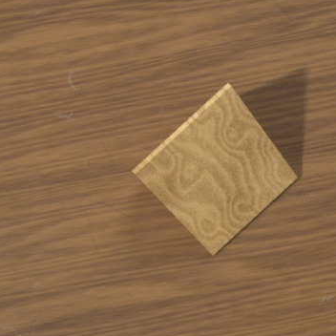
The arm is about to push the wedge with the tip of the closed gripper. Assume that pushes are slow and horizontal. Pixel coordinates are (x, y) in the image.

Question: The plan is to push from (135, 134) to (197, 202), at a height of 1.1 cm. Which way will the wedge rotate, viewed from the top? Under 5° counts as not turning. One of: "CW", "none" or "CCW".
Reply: CCW
